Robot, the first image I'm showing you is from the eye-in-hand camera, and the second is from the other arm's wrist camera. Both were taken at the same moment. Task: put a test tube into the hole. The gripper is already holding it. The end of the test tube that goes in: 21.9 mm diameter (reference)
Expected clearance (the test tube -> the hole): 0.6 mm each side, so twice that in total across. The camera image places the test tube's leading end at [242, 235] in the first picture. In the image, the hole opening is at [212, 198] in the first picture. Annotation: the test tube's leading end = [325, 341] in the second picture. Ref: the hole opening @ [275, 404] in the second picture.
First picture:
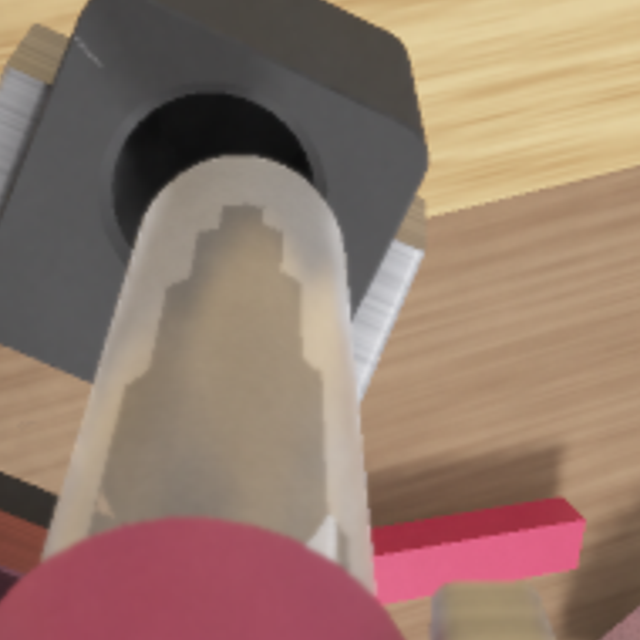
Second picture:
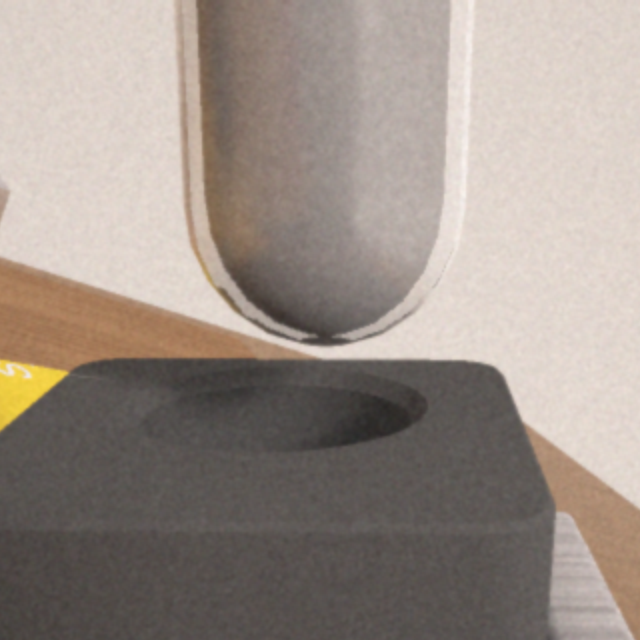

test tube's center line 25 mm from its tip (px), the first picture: [236, 304]
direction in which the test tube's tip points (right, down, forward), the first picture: [-0.02, -0.43, 0.90]
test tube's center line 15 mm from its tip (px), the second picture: [324, 147]
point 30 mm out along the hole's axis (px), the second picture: [262, 12]
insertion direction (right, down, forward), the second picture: [0.00, 0.93, 0.36]
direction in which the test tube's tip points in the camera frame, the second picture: [-0.01, 0.94, 0.34]
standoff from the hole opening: 5.6 mm
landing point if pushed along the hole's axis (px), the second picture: [326, 407]
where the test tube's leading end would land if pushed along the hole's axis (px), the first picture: [245, 221]

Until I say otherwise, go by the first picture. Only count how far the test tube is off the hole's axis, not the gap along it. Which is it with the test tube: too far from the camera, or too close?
Too far from the camera, 1.8 mm.

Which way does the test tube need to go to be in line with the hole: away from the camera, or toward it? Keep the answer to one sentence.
It needs to go toward the camera.

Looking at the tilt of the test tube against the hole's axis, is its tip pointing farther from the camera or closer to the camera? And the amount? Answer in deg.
1 deg farther

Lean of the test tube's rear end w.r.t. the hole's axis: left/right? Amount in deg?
1 deg right
